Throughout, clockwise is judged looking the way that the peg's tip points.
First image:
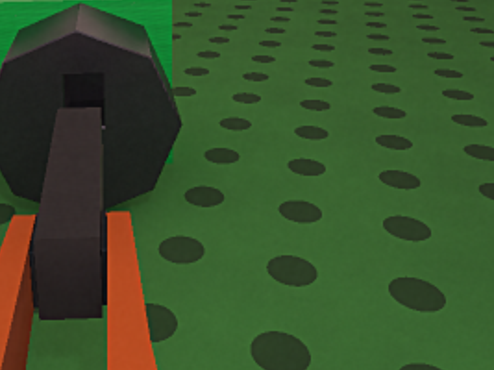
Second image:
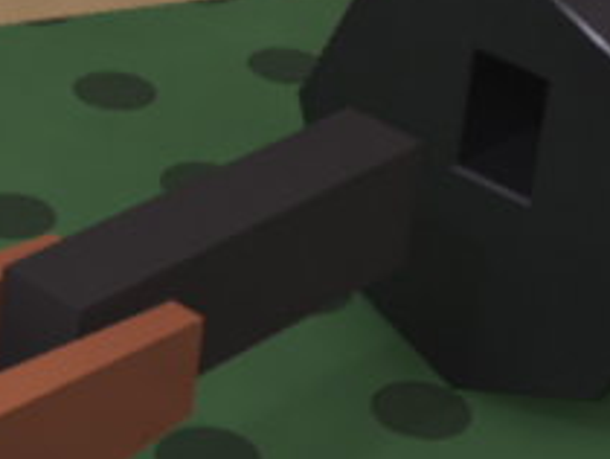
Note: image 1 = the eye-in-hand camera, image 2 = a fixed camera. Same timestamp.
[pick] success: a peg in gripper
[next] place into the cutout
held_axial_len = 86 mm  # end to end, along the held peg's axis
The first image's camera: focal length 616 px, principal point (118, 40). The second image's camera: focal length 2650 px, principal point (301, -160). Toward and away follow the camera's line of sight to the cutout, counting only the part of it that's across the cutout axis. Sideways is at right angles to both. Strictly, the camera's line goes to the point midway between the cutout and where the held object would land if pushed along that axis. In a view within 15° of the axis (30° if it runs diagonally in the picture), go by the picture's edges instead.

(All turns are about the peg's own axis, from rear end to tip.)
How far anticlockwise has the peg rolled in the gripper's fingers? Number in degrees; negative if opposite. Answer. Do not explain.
0
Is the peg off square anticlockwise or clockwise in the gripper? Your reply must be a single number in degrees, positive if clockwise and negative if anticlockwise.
0
